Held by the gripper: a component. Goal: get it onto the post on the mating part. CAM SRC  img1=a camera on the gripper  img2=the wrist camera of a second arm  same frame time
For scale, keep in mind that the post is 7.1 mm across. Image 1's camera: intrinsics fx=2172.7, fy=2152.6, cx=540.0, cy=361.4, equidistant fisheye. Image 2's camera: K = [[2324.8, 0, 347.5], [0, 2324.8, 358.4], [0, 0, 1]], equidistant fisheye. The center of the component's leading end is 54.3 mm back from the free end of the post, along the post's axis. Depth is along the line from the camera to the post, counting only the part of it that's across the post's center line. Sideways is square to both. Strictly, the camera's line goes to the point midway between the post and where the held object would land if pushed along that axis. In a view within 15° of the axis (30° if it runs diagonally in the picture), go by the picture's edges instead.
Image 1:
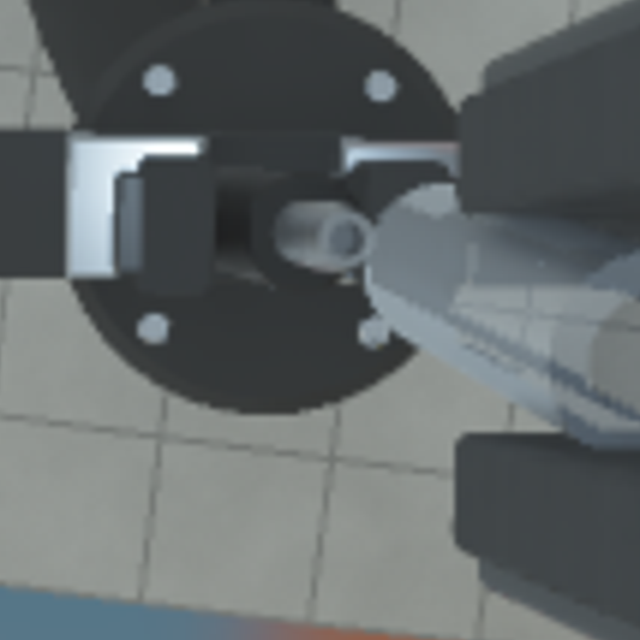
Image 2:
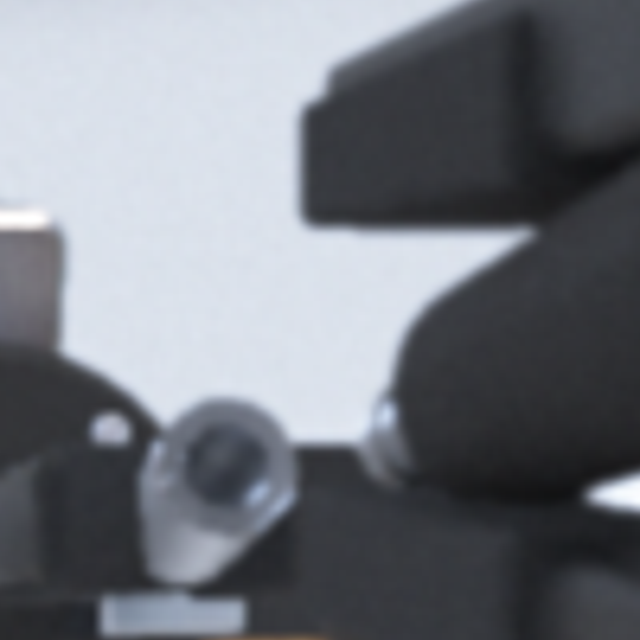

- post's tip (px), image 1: (346, 239)
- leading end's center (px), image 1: (443, 264)
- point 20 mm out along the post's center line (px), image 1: (394, 247)
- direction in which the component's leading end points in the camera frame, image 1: [-0.33, -0.17, 0.93]
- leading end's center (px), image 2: (227, 465)
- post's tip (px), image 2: (400, 441)
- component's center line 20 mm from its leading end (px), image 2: (202, 497)
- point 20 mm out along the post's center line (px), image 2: (324, 476)
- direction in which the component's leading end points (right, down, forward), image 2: [0.17, -0.19, -0.97]
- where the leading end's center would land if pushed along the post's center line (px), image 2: (398, 368)
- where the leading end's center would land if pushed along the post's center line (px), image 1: (300, 238)
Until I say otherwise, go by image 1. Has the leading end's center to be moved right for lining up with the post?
yes
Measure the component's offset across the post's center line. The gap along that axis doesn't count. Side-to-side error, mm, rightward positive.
-4.6 mm
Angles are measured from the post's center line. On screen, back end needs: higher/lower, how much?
Higher, 5°
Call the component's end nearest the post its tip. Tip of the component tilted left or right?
Left
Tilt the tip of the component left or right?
Right
